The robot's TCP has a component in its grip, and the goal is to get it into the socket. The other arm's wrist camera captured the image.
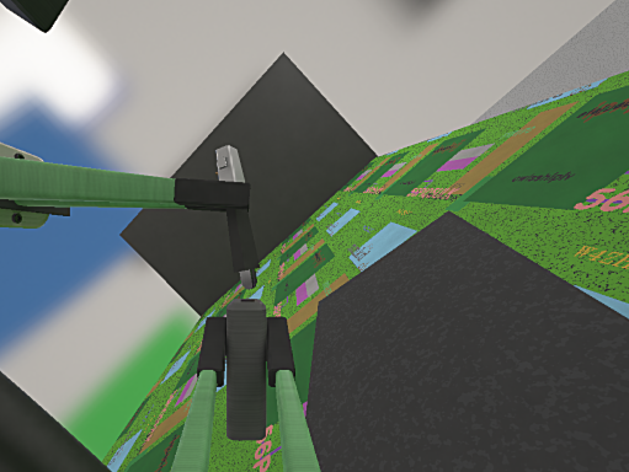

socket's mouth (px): (247, 300)
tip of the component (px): (250, 288)
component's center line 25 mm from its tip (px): (240, 228)
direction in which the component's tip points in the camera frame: [0.17, 0.98, -0.06]
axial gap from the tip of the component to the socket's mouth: 5.1 mm
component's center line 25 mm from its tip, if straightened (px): (250, 227)
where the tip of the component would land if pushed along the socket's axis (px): (250, 301)

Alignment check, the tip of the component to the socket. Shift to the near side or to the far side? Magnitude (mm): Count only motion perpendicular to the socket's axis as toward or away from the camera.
Hard to tell from this view: probably between 9.0 mm to the near side and 3.0 mm to the far side. A closer look or another angle would help.

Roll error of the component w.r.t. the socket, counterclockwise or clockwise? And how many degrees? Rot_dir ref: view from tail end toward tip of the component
Hard to tell from this view: probably between 55° clockwise and 7° clockwise. A closer look or another angle would help.

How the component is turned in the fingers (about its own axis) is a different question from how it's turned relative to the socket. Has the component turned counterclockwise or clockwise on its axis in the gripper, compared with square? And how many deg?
Hard to tell from this view: somewhere between 71° clockwise and 22° clockwise. I'd look again from closer, or from another side.

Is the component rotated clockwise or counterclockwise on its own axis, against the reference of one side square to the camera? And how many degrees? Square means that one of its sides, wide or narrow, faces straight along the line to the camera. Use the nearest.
Can't tell exactly from this view: somewhere between 65° clockwise and 16° clockwise. I'd look again from closer, or from another side.

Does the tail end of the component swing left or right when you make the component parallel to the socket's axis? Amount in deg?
10° right

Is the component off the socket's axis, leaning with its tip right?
yes
